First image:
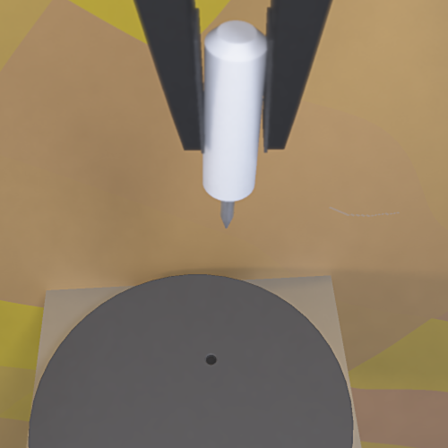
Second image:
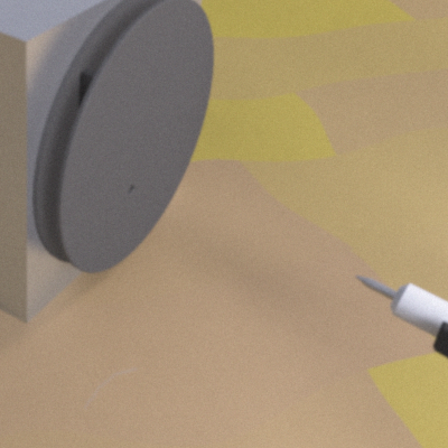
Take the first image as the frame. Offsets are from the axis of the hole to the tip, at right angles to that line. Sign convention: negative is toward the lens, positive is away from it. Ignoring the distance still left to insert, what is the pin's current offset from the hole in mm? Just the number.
-8

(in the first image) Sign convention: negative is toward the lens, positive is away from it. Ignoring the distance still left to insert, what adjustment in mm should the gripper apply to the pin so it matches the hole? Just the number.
8

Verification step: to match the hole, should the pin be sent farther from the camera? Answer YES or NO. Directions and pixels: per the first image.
YES

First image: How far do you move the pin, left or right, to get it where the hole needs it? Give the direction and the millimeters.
5 mm left

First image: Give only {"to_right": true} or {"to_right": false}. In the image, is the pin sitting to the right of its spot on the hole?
{"to_right": true}

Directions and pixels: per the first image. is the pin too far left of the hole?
no

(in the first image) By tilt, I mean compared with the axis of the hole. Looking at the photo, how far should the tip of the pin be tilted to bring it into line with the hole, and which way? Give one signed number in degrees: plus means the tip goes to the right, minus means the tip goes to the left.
2°

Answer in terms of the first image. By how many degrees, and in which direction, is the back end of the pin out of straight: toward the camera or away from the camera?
3°, away from the camera

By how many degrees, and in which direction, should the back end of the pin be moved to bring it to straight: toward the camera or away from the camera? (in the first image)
3°, toward the camera
